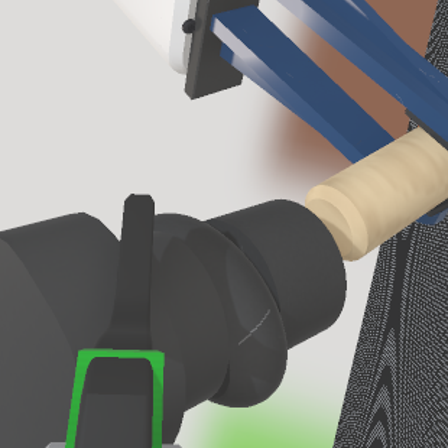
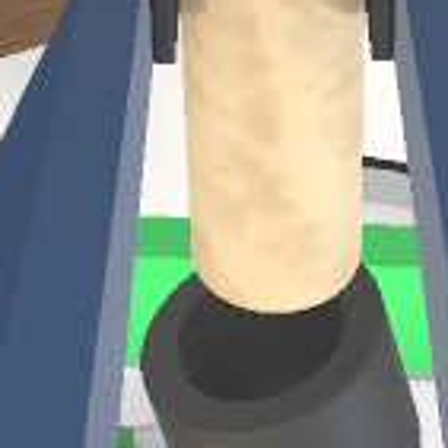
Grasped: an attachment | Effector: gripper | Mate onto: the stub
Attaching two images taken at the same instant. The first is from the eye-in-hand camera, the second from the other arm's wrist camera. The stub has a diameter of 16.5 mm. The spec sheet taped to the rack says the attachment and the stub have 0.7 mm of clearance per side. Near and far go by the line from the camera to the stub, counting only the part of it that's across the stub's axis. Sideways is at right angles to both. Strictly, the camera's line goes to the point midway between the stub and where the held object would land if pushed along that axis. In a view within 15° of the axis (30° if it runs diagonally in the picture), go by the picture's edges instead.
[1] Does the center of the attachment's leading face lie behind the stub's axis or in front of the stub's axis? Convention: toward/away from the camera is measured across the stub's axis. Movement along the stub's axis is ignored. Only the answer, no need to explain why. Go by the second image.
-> Behind

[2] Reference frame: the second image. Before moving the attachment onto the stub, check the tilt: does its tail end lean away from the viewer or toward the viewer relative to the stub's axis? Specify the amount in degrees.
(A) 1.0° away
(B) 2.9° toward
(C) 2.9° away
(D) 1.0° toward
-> B

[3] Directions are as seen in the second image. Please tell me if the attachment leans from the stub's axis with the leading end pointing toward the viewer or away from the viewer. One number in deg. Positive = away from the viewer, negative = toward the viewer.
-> 2.9

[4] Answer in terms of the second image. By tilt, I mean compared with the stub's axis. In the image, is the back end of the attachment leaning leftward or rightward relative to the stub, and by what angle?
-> Rightward, 13.9°

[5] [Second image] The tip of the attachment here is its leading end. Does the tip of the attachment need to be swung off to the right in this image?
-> Yes.
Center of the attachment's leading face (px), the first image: (292, 265)
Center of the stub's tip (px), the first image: (328, 227)
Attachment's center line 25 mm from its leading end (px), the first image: (191, 306)
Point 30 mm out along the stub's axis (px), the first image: (210, 301)
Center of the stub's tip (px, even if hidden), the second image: (276, 261)
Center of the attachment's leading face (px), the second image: (260, 329)
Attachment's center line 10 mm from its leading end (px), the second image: (284, 401)
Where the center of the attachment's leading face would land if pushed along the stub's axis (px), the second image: (258, 247)
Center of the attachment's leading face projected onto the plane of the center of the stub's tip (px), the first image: (332, 239)

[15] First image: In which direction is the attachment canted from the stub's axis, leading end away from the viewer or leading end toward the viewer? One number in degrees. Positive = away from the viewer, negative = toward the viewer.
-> 12.0

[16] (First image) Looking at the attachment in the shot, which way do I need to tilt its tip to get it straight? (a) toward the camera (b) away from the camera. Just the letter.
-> a
